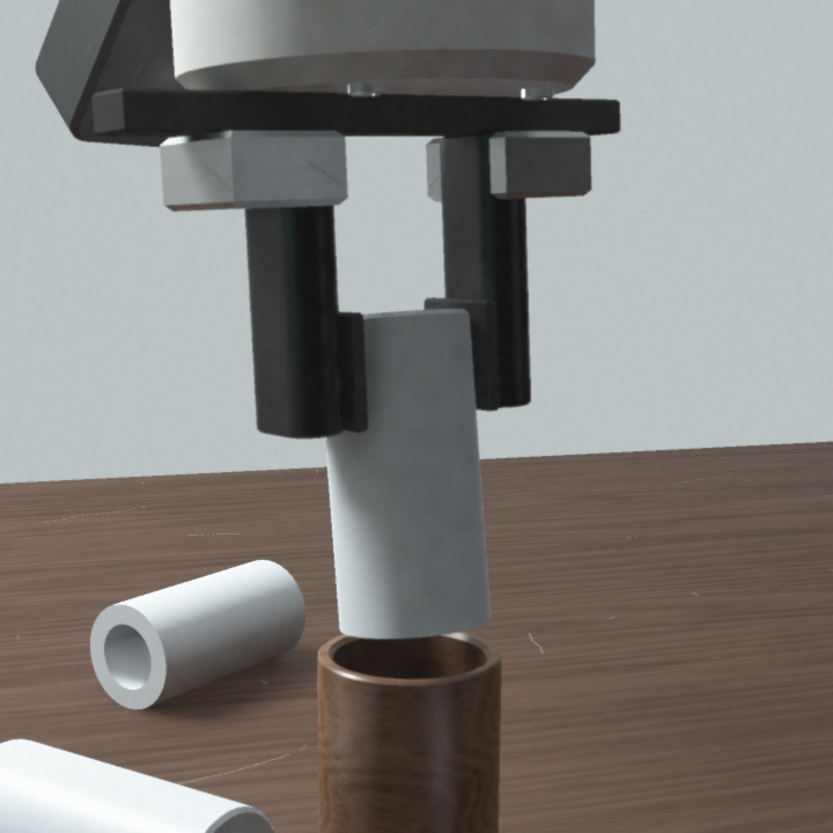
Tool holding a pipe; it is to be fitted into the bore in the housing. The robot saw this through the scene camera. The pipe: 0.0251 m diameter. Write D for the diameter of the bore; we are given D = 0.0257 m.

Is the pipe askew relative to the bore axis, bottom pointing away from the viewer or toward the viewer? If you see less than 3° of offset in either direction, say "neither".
toward
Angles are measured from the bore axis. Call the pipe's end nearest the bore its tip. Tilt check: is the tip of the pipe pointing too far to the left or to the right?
right
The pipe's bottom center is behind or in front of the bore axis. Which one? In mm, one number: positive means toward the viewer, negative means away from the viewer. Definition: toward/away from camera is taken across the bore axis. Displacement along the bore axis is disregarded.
1.2
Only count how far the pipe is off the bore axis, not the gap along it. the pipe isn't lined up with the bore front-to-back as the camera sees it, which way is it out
forward, toward the camera
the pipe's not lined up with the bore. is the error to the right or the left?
to the right
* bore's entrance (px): (409, 651)
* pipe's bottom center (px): (415, 623)
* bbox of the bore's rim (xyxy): [333, 628, 486, 677]
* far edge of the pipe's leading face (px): (416, 610)
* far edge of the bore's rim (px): (410, 628)
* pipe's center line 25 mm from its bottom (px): (404, 472)
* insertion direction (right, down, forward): [-0.01, 0.99, 0.16]
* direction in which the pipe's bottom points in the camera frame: [0.07, 1.00, 0.03]
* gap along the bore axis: 5.3 mm
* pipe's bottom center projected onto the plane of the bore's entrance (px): (415, 654)
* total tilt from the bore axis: 8°
